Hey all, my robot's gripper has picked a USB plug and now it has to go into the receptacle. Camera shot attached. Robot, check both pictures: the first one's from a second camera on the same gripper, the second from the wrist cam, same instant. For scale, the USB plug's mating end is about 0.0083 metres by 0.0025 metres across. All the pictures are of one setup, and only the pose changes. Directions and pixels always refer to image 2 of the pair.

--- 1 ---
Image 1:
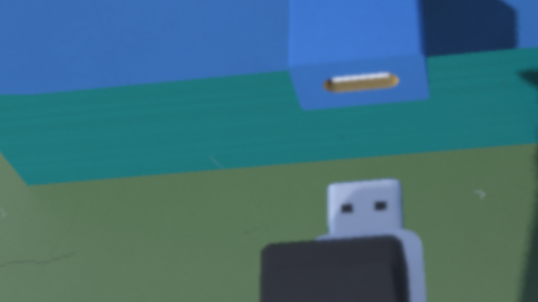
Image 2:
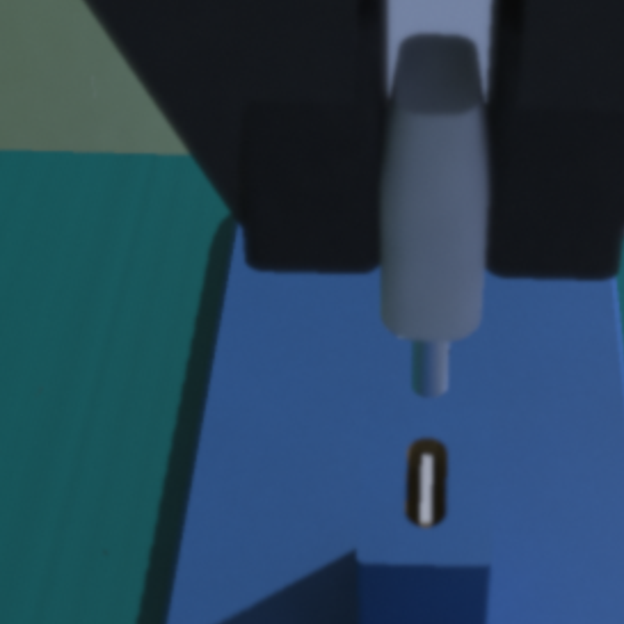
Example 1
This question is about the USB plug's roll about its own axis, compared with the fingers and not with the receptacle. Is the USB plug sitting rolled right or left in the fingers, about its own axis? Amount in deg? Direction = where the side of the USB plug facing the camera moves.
0°

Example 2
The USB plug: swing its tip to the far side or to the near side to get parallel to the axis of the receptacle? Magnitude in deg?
0°
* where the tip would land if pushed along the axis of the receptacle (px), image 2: (426, 481)

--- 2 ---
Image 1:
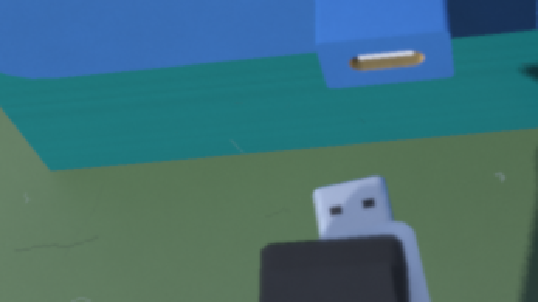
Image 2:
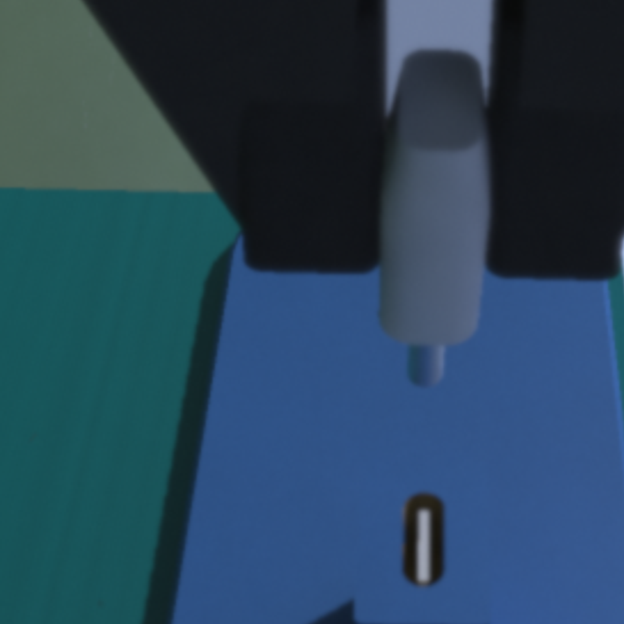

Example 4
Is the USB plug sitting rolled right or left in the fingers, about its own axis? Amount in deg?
0°

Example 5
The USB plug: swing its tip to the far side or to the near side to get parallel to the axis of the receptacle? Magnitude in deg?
near side, 9°
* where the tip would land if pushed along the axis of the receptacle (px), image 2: (422, 487)

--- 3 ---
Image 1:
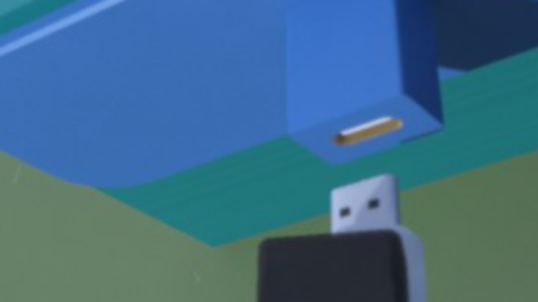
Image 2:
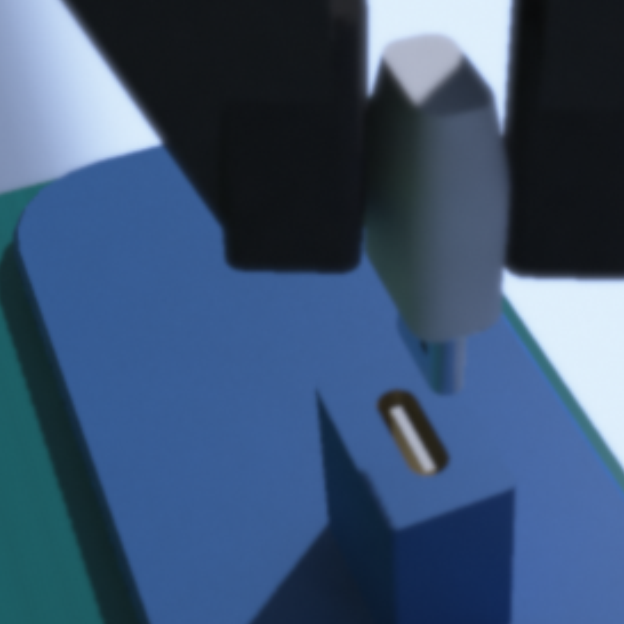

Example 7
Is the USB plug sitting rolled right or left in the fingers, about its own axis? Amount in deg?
right, 24°

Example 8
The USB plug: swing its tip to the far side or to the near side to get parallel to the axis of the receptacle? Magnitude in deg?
far side, 1°
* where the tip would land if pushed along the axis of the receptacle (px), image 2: (431, 426)

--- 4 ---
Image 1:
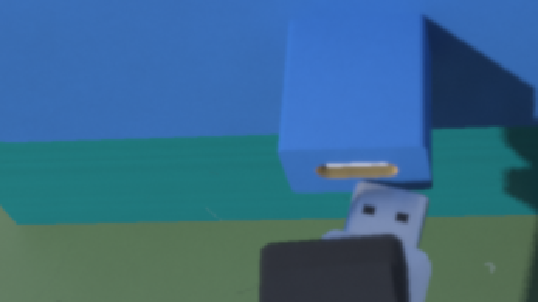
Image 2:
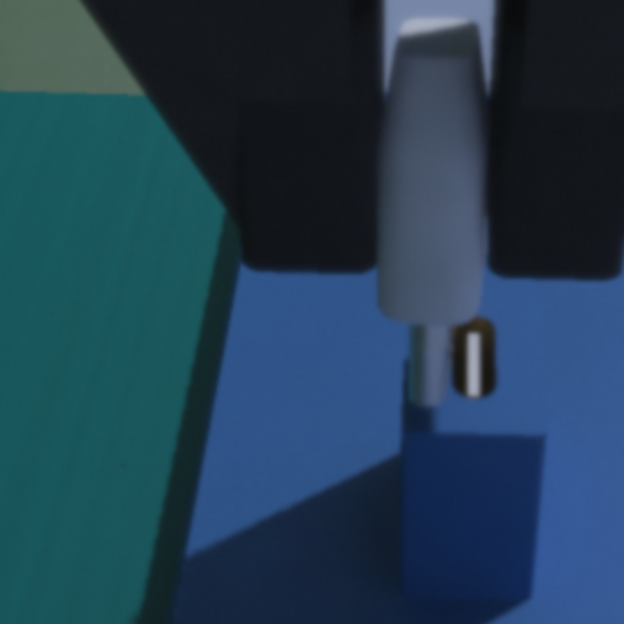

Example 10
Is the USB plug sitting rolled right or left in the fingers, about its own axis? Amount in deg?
left, 4°

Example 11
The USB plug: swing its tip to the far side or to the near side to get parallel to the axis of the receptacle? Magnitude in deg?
far side, 13°
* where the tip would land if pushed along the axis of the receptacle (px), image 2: (430, 390)

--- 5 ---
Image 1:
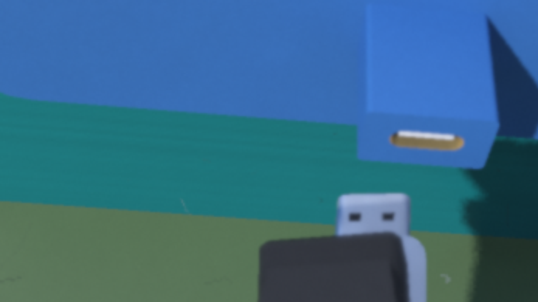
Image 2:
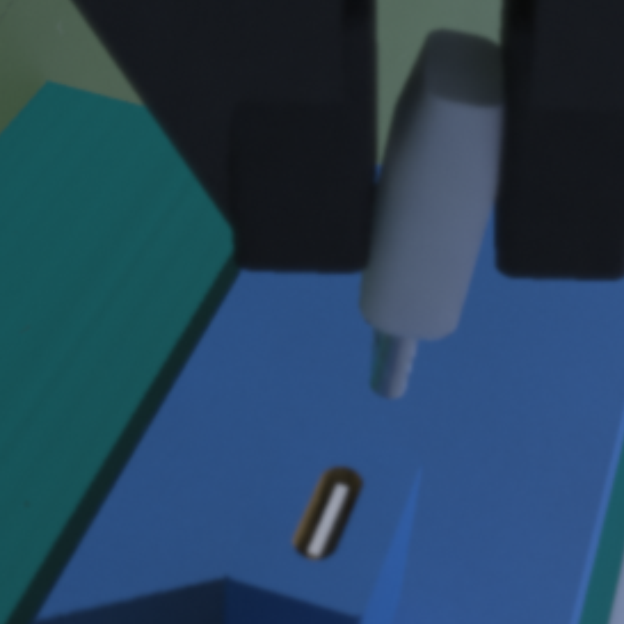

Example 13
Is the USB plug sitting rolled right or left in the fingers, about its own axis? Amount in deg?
0°

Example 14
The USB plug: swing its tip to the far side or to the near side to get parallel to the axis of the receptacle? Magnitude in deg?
far side, 3°
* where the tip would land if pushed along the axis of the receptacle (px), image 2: (375, 452)

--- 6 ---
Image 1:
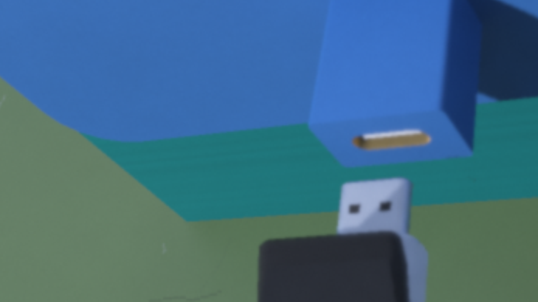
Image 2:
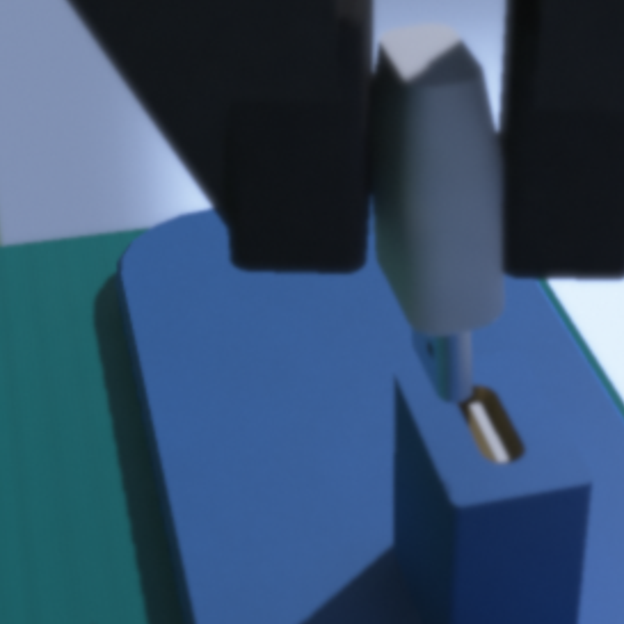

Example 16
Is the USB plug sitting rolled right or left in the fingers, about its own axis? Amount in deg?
right, 18°

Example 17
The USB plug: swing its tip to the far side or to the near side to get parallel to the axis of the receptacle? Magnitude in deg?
near side, 1°
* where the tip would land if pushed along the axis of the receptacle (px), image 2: (440, 409)
